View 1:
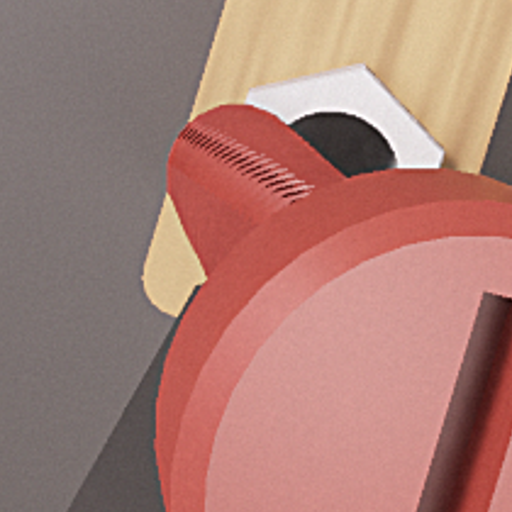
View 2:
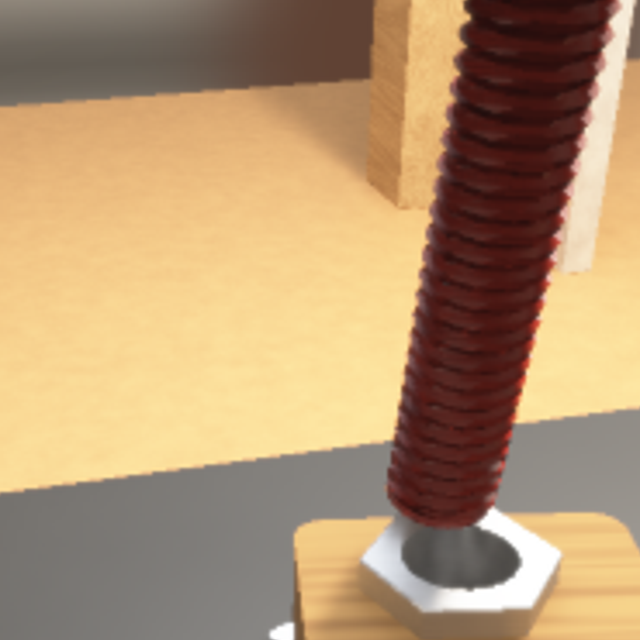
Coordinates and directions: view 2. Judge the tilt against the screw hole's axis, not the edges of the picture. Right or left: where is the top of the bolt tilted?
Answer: right
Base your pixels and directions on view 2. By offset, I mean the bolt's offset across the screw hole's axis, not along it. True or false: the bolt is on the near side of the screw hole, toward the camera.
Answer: False
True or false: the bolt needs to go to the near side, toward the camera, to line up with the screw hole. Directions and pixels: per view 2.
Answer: True
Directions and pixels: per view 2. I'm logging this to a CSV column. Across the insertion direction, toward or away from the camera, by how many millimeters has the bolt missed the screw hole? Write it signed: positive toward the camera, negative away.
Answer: -12.9
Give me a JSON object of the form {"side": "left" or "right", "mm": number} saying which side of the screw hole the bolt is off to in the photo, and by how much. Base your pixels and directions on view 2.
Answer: {"side": "left", "mm": 4.8}
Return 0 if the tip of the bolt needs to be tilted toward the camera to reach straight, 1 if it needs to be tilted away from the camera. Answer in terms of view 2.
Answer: 0
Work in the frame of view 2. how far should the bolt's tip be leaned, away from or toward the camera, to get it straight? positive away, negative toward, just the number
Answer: -9°
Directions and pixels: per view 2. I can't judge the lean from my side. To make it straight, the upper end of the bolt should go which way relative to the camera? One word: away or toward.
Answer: away
